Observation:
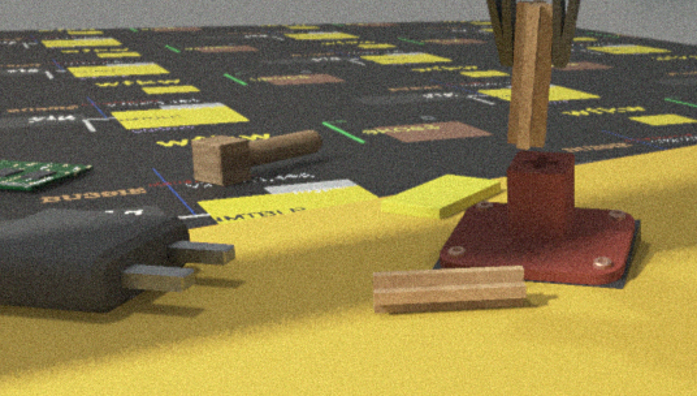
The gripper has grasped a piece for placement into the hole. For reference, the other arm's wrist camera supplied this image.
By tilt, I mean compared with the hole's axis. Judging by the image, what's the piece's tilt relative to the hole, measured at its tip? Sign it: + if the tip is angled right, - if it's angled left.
-6°

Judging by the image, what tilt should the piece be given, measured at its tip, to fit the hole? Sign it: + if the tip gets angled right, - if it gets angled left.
6°

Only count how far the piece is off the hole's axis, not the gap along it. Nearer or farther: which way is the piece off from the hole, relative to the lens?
Nearer

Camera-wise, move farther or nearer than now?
Farther

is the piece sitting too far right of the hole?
no

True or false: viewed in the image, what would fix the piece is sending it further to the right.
True
